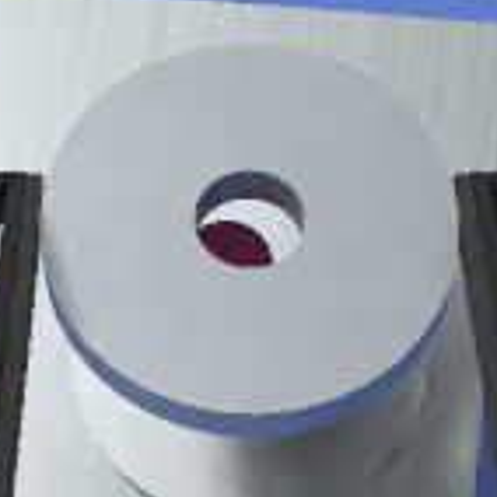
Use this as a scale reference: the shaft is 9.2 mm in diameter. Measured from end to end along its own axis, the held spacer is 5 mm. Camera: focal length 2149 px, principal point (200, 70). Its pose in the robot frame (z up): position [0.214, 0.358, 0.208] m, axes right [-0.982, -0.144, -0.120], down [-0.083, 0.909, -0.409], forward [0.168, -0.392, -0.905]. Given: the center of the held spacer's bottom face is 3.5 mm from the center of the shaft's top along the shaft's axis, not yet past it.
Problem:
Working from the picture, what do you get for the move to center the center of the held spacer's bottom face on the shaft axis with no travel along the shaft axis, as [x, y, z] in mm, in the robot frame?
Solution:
[2.6, 0.6, 0.0]

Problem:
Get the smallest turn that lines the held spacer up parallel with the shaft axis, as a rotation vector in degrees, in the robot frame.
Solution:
[-9, 6, 0]

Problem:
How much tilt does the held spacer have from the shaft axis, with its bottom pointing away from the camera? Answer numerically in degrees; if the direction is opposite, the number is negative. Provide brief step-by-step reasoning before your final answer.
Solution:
Bottom at (248, 246)
10 mm back along its center line: (250, 193)
If it were straight, that would be at (237, 208)
The difference has a component of 10.5 px further from the camera
At about 10.6 px/mm, that's 10.5 / 10.6 = 1.0 mm
Its top leans asin(1.0 / 10) = 6° that way, so its bottom points nearer to the camera
Answer: -6

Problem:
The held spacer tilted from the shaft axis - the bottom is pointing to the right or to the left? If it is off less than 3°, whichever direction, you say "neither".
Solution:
left

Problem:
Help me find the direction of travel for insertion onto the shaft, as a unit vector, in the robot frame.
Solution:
[0.00, 0.00, -1.00]

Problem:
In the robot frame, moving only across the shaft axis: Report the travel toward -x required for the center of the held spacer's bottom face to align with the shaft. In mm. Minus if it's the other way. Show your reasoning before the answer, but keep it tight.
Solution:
Move to the right ≈ -2.7 mm, along [-0.91, -0.41, 0.00]
Move further from the camera ≈ 0.5 mm, along [0.41, -0.91, 0.00]
x: -2.7 × -0.91 + 0.5 × 0.41 = 2.7 mm
Answer: -2.7

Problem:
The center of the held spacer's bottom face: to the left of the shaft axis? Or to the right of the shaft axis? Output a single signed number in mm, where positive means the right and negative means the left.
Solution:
2.7

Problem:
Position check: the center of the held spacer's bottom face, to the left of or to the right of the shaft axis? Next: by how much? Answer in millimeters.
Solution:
right, 2.7 mm
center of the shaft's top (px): (223, 262)
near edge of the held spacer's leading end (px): (310, 430)
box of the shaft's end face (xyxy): [185, 226, 261, 299]
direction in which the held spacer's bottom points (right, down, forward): [0.00, 0.53, 0.85]
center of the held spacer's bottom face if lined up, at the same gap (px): (219, 250)
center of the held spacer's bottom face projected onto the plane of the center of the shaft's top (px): (252, 259)
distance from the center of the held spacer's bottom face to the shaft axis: 2.7 mm
